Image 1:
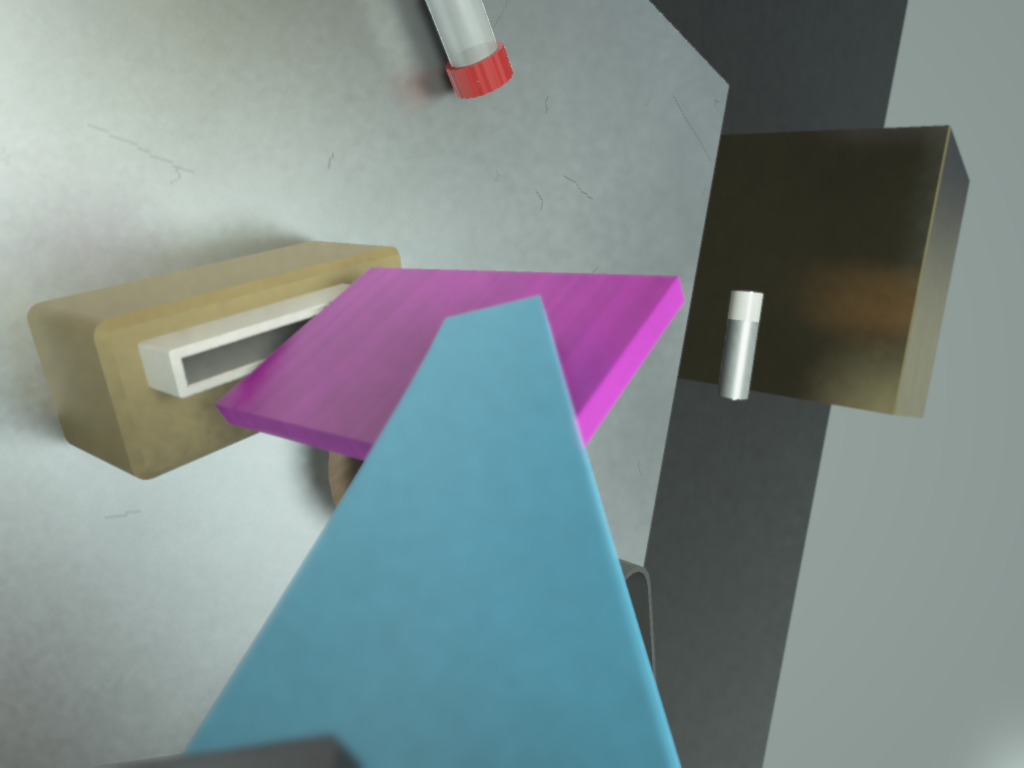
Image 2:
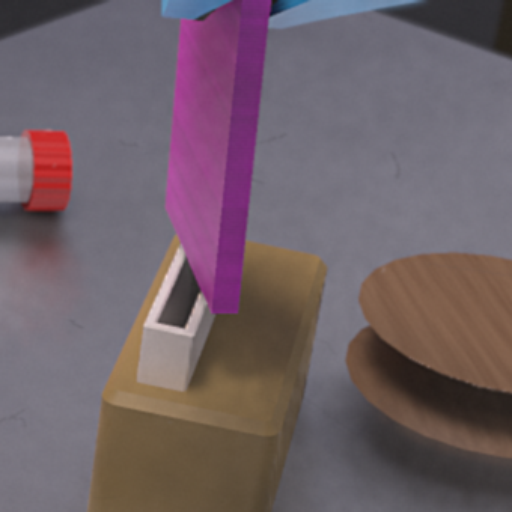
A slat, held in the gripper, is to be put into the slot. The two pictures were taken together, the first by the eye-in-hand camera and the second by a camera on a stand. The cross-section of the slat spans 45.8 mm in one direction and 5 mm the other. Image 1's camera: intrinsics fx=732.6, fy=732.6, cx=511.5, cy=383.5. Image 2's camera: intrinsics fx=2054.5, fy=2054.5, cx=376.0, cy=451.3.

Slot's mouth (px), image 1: [290, 337]
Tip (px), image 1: [304, 339]
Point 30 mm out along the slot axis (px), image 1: [391, 358]
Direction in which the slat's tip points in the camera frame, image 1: [-0.78, -0.12, 0.61]
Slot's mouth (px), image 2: [193, 271]
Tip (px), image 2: [199, 258]
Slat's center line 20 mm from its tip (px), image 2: [208, 161]
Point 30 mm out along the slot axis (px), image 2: [215, 126]
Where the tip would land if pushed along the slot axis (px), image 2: [198, 268]
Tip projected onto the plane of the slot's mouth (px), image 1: [297, 338]
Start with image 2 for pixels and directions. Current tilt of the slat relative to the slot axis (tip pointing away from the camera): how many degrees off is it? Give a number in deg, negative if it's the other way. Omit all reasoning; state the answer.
-0.5
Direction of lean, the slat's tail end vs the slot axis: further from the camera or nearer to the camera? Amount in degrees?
0.5° further
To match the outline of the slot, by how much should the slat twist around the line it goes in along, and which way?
Clockwise, 21.4°.
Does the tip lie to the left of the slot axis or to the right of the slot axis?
Right
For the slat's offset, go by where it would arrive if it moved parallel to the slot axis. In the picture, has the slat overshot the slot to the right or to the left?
It has overshot to the right.
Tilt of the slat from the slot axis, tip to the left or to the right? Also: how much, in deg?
2.8° right
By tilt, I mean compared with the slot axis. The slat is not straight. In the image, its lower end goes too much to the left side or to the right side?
right
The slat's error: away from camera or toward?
Away from the camera.
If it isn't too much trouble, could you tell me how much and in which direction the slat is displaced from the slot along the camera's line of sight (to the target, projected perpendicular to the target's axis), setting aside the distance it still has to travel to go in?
1.5 mm away from the camera
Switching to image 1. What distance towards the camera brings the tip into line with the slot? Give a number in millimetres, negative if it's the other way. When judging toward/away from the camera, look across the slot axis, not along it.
1.7
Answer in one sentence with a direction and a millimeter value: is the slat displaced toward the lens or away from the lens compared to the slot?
It is displaced 1.7 mm away from the lens.
